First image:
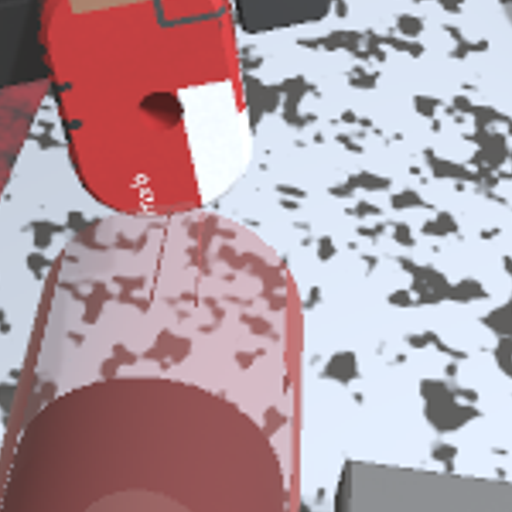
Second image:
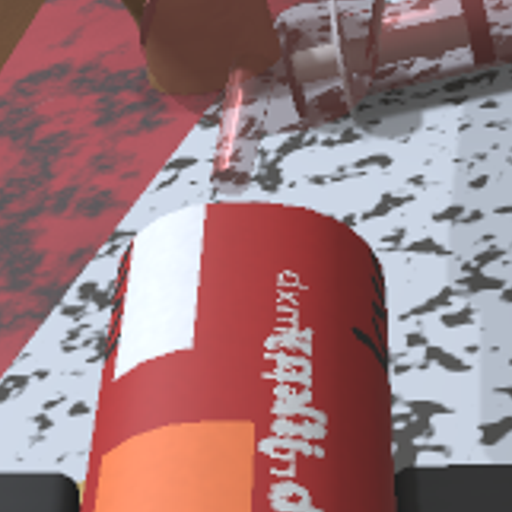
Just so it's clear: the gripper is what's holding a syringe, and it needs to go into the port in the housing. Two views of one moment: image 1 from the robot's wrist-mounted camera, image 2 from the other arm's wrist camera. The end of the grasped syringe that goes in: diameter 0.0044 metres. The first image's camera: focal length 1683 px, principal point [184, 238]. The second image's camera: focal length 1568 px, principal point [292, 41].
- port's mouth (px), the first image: [160, 111]
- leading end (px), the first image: [185, 215]
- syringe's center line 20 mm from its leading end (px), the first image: [169, 330]
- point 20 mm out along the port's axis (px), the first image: [168, 218]
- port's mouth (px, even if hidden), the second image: [238, 370]
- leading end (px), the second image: [229, 182]
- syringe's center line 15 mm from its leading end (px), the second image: [253, 70]
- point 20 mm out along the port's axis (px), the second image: [249, 201]
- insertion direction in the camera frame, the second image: [-0.02, 0.58, -0.81]
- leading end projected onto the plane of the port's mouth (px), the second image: [215, 361]
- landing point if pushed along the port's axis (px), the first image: [175, 101]

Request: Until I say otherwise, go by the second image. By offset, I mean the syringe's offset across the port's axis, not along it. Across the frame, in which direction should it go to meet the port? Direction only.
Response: right

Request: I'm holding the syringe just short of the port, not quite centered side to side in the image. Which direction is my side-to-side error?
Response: Leftward.

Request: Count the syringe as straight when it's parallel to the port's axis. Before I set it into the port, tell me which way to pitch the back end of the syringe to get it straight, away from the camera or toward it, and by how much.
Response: Away from the camera by 7°

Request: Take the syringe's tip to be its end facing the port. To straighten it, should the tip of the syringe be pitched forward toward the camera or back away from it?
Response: The tip should be pitched forward toward the camera.

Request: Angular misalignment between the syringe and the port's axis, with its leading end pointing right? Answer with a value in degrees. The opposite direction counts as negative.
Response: -6

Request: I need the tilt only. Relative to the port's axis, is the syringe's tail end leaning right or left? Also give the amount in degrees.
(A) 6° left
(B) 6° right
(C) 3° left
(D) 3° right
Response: B

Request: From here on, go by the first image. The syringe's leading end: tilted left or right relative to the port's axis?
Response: right
